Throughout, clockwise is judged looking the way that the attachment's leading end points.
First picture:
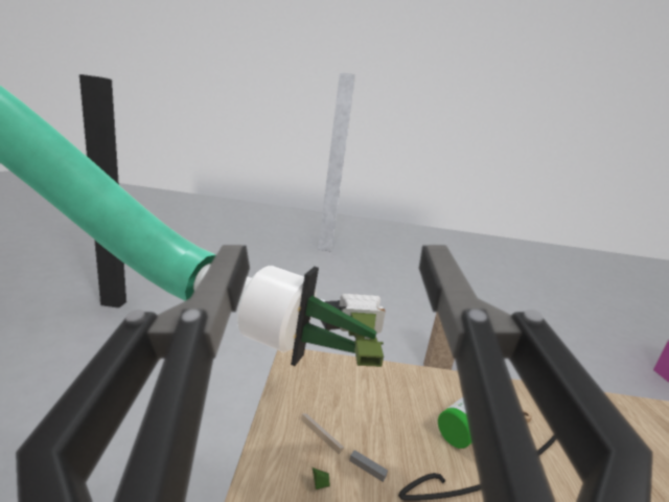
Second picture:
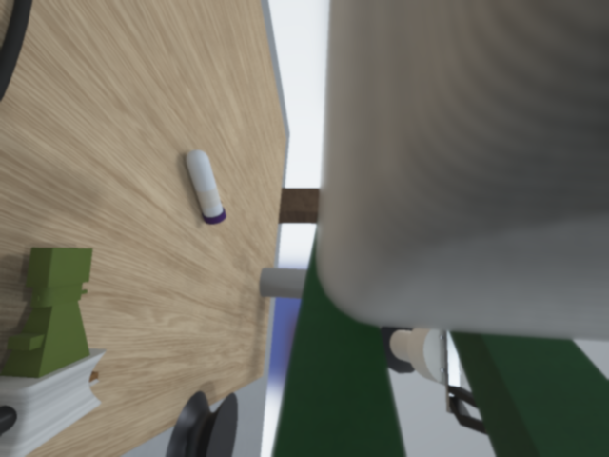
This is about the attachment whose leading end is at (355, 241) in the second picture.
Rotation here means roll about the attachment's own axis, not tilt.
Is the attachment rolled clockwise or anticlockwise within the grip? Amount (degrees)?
4° clockwise
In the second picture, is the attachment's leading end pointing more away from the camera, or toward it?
away
